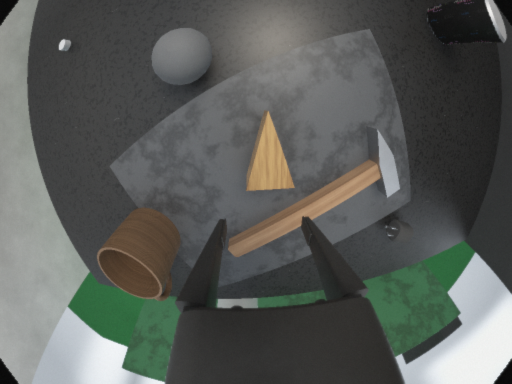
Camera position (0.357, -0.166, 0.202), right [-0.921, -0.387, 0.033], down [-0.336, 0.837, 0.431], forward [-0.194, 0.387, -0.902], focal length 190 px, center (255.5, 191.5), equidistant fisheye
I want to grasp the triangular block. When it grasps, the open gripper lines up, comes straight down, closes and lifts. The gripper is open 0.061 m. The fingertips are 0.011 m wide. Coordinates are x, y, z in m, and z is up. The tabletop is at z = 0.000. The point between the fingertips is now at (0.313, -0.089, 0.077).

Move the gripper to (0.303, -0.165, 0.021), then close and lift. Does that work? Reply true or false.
false
